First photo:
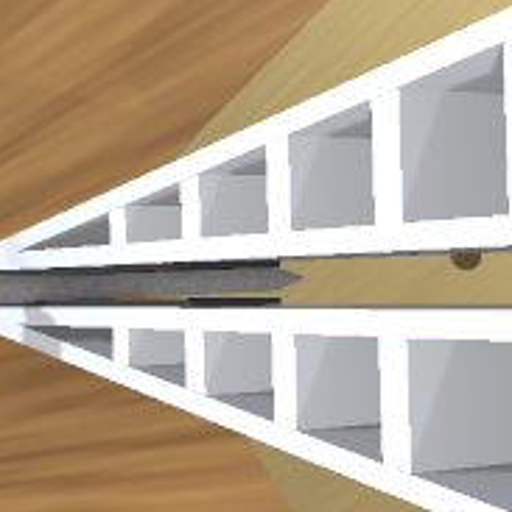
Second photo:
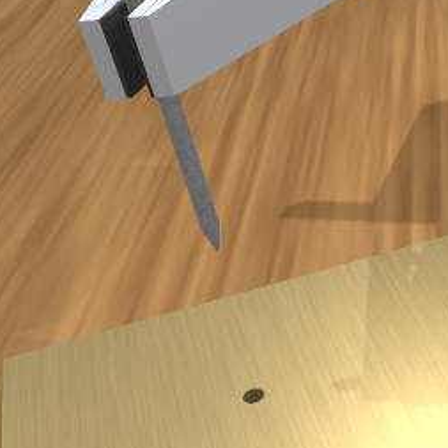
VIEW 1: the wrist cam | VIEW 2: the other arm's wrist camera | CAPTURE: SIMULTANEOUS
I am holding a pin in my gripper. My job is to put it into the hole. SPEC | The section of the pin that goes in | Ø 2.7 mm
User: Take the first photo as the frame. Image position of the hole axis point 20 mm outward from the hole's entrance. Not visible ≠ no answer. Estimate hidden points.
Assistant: (347, 271)
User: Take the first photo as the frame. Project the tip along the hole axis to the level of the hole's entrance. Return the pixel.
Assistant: (467, 256)
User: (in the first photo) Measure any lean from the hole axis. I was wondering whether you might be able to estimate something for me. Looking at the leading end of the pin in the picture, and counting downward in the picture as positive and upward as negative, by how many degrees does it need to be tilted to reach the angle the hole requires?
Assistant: -4°
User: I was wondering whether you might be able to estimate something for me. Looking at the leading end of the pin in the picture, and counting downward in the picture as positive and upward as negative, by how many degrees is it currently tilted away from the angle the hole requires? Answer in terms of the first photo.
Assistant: +4°
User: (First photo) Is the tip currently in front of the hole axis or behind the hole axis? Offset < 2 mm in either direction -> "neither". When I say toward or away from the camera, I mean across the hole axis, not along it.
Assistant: neither
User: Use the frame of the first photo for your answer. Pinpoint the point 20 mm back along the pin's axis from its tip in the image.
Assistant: (163, 283)
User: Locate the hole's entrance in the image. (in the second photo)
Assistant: (253, 395)
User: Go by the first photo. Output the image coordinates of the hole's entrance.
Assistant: (465, 256)
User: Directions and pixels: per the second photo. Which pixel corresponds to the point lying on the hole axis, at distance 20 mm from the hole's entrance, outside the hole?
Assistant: (228, 292)
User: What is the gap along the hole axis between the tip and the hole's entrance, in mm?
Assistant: 27.4
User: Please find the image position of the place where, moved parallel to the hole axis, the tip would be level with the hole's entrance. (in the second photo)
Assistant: (254, 394)
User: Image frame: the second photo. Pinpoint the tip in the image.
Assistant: (217, 250)
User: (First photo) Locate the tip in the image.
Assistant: (301, 277)
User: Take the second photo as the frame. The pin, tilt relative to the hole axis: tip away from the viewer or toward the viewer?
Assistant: toward
